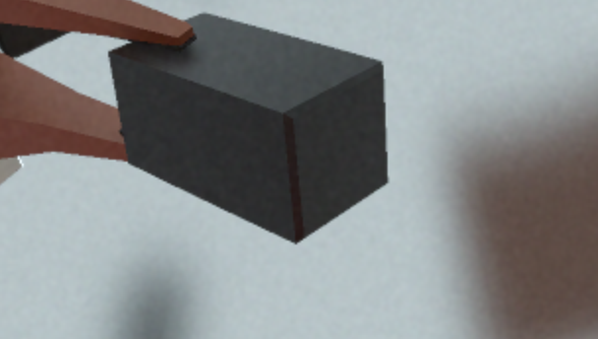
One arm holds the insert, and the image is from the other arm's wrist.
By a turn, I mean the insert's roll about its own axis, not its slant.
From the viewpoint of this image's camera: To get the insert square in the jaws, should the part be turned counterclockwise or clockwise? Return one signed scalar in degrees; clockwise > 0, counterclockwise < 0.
-11

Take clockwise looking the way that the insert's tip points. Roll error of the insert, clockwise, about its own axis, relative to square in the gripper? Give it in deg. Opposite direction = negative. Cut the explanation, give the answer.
-11

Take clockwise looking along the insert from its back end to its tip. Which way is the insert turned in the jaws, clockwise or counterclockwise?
counterclockwise
